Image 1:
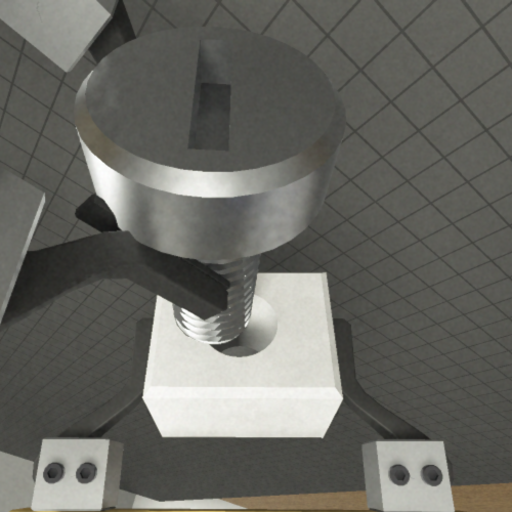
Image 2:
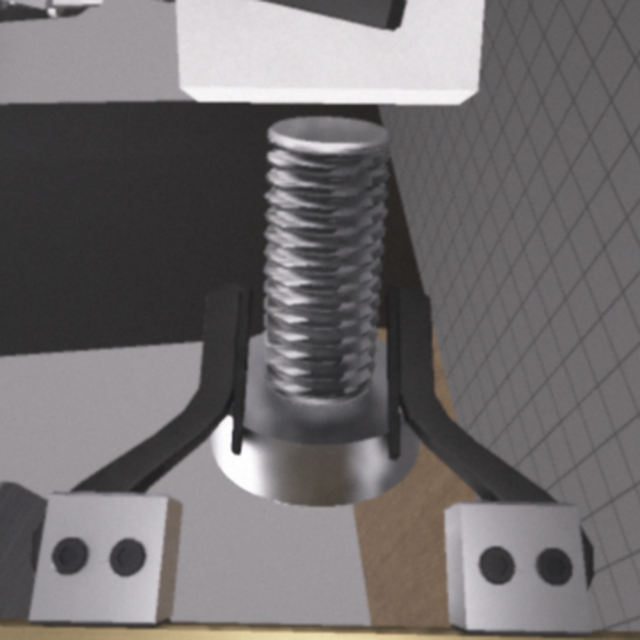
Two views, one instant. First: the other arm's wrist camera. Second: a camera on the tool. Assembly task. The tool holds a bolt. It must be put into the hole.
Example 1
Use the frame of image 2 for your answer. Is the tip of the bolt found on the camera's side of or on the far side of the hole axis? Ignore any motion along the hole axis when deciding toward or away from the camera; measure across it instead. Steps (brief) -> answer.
Image 2: tip at [329, 129], hole at [332, 84]
Image 1: tip at [212, 311], hole at [239, 323]
Let g be the gap along the axis, d the offset away from image 2's camera, and s the offset to the right in image 2
s ≈ -0.3 mm
In image 2 it looks 6.9 mm out along the axis: 0.99 g - 0.11 d = 6.9
In image 1 it looks -6.7 mm across the axis (right is positive): 1.0 d + 0.01 s = -6.7
Solving: g = 6.2 mm, d = -6.7 mm
So: camera's side
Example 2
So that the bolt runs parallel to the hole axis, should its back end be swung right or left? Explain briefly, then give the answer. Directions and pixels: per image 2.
Tip at [329, 129]
50 mm back along its center line: [317, 401]
If it were straight, that would be at [325, 410]
The difference has a component of 8.8 px left
At about 5.6 px/mm, that's 8.8 / 5.6 = 1.6 mm
Its back end leans asin(1.6 / 50) = 2° that way, so its tip points right
So: right
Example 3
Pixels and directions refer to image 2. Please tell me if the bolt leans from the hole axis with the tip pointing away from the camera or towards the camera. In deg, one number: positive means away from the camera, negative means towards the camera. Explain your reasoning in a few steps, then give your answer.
Tip at [329, 129]
50 mm back along its center line: [317, 401]
If it were straight, that would be at [325, 410]
The difference has a component of 8.4 px away from the camera
At about 2.96 px/mm, that's 8.4 / 2.96 = 2.8 mm
Its back end leans asin(2.8 / 50) = 3° that way, so its tip points towards the camera
So: -3
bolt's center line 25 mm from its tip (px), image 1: [212, 247]
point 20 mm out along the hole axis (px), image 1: [239, 277]
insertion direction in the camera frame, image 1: [0.00, 0.56, 0.83]
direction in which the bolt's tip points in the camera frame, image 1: [-0.06, 0.53, 0.84]
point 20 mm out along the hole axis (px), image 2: [330, 203]
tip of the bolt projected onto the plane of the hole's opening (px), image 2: [330, 89]
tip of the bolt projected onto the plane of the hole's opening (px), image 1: [214, 324]
